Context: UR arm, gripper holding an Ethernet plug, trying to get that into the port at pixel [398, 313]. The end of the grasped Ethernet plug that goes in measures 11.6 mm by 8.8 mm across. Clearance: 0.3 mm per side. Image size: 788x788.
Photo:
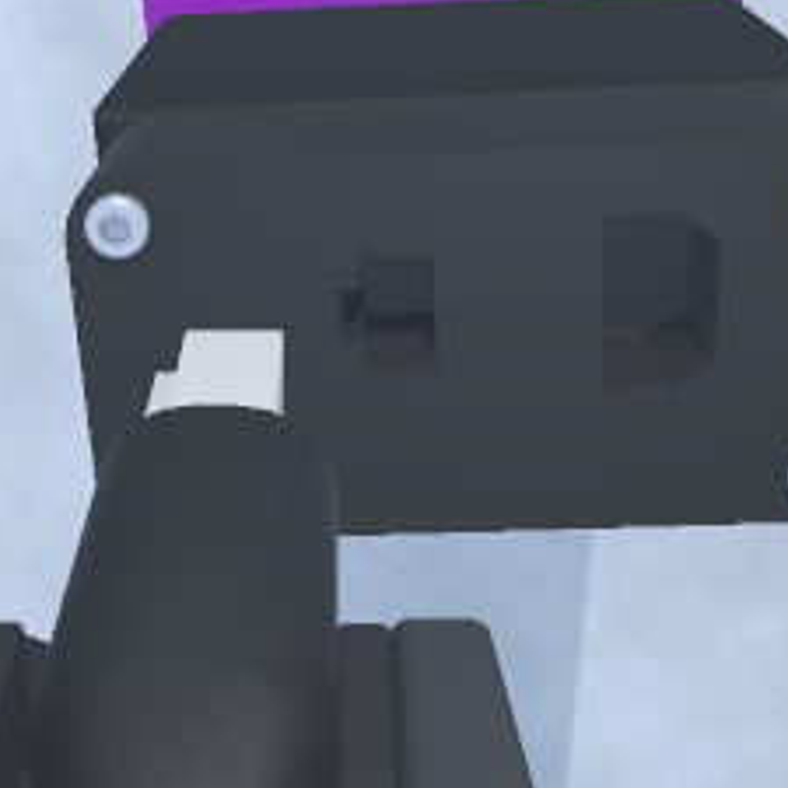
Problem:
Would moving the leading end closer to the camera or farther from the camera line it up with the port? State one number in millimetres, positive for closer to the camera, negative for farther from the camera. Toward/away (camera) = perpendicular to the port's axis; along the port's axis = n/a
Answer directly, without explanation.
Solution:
-9

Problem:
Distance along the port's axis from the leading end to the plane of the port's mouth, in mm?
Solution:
40 mm

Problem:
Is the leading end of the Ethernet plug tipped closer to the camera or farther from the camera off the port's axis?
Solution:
Closer

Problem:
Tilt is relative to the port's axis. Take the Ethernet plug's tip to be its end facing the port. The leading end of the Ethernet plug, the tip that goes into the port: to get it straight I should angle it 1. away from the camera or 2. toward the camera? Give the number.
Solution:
1

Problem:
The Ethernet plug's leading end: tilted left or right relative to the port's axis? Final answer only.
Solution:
Left

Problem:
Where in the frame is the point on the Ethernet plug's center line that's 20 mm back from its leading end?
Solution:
[213, 575]

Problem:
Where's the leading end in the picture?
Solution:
[236, 403]

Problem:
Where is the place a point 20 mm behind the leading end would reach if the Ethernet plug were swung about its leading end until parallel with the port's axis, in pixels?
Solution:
[202, 559]

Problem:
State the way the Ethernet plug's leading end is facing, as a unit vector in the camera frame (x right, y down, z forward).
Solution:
[0.01, -0.39, 0.92]

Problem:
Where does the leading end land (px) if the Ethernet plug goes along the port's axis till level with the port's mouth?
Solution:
[276, 220]
